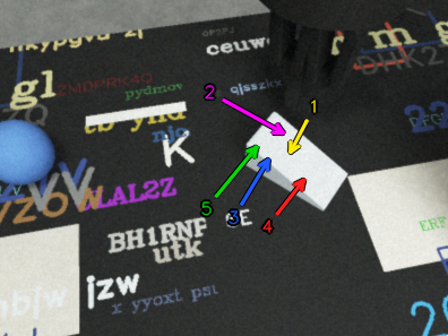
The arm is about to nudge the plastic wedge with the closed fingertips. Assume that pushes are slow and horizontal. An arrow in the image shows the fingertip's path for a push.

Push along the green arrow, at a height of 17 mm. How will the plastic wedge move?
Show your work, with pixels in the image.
The push goes from (216, 196) to (256, 147).
In the image, it goes mostly up.
The center of mass is at (287, 158). Projected to the push's height, it's at (288, 151).
The push's line passes left of the center of mass.
Pushing up, left of the center of mass, turns it clockwise.
Answer: It slides, and turns clockwise by about 20° (seen from above).
